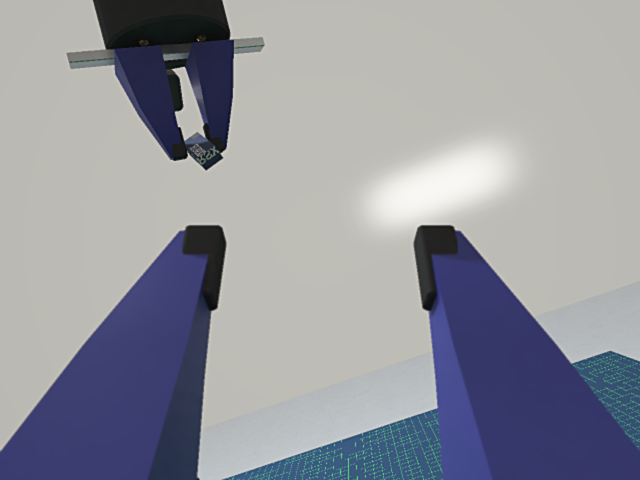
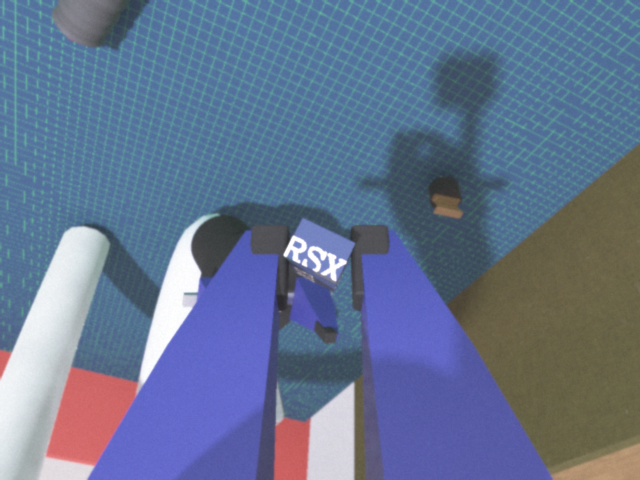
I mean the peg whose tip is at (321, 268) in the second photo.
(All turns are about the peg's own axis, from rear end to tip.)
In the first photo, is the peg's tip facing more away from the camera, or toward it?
Toward

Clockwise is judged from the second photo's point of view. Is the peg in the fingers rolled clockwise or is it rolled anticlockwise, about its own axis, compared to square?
Clockwise

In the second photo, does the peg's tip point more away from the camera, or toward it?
Away
